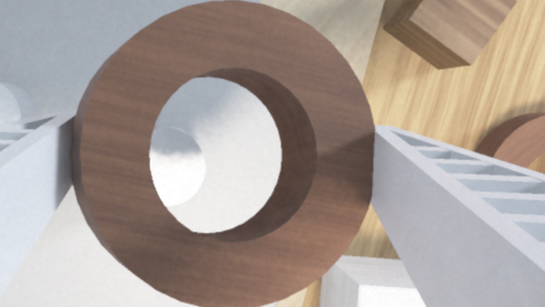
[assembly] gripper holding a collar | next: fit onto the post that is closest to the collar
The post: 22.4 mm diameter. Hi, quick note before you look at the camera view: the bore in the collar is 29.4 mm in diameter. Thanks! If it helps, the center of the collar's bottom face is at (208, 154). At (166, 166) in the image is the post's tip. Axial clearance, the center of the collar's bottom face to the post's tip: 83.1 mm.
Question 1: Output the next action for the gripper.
Tilt the collar's rear end 11.5° to the left and 3.1° toward the bottom of the picture, pivoting on its leading end. Shift the collar 7 mm to the left and 8 mm toward the bottom of the picture. Then slide it straight on.
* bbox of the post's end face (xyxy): [127, 128, 204, 205]
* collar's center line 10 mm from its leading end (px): (222, 154)
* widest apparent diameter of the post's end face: 78 px
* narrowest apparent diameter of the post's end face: 77 px
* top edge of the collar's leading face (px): (206, 17)
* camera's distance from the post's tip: 24.3 cm
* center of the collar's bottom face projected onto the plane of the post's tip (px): (191, 139)
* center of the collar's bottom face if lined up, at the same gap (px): (170, 196)
